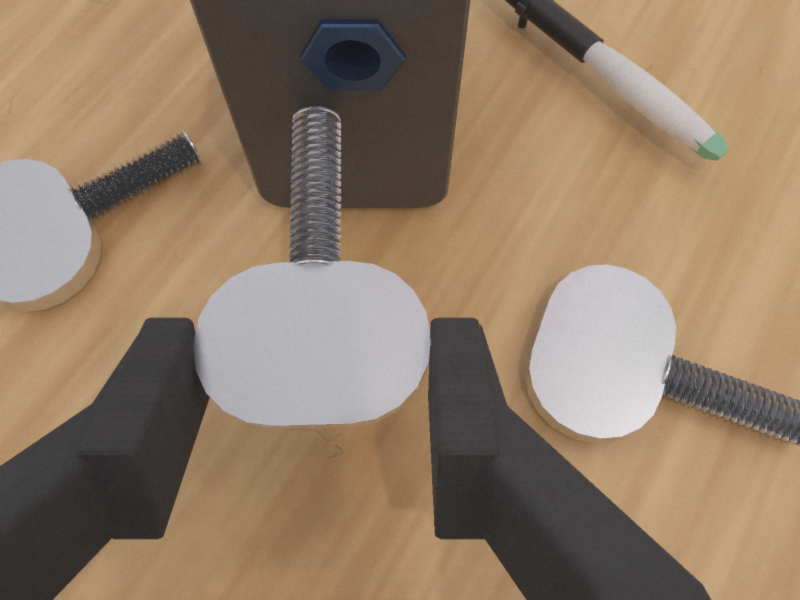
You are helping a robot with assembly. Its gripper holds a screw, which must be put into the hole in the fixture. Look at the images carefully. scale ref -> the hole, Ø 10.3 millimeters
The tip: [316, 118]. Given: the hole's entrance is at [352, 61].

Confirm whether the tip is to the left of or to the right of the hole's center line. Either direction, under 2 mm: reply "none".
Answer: Left

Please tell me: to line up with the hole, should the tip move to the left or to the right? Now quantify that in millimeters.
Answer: Right, 6.3 mm

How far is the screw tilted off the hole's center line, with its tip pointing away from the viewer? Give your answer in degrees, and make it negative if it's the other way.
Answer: -7

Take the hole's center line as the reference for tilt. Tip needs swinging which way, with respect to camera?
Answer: Away from the camera.

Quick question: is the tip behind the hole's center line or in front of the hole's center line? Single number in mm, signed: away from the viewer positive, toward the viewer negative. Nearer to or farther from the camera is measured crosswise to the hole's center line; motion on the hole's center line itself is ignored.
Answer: 15.6

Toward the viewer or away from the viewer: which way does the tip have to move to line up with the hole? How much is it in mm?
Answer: Toward, 15.6 mm

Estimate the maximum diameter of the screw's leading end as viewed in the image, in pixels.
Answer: 48 px

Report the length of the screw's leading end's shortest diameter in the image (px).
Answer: 25 px

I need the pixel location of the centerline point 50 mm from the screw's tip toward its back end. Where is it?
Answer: [314, 362]

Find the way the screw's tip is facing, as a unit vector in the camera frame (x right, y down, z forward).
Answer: [-0.03, -0.96, 0.29]

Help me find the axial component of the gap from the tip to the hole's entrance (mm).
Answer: 1.2 mm

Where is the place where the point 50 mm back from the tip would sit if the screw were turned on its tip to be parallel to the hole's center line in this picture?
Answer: [302, 353]

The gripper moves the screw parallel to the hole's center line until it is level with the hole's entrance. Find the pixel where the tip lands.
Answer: [317, 113]

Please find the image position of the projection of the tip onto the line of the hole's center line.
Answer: [352, 66]
